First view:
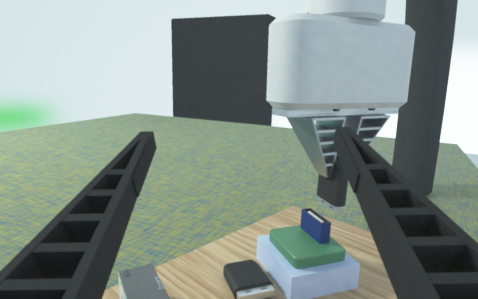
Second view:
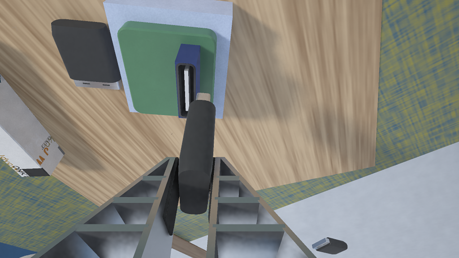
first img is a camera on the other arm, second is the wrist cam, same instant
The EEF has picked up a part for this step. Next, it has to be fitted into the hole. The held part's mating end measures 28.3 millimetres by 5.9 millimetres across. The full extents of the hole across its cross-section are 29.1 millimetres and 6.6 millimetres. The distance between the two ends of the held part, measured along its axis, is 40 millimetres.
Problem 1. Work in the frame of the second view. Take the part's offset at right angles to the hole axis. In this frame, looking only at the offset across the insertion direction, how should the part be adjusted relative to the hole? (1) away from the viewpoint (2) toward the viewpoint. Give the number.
2
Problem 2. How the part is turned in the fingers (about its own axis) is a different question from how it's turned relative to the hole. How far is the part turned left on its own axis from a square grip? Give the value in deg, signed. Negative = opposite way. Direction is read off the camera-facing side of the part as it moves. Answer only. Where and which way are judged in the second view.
-7
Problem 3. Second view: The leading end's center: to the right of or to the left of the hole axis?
Right
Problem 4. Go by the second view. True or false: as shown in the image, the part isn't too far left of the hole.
True
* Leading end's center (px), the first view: [329, 207]
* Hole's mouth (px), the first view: [315, 215]
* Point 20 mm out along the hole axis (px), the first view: [317, 193]
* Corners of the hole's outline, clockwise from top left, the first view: [303, 209], [310, 208], [328, 222], [321, 223]
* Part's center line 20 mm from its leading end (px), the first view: [331, 184]
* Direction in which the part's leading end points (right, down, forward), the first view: [-0.04, 0.98, 0.22]
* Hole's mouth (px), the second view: [186, 93]
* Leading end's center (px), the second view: [202, 117]
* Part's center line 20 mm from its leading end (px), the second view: [198, 150]
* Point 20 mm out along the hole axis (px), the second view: [180, 121]
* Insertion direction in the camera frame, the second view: [0.00, -0.69, 0.72]
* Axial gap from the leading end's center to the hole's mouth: 9 mm
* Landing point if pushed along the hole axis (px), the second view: [204, 105]
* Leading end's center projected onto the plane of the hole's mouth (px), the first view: [328, 217]
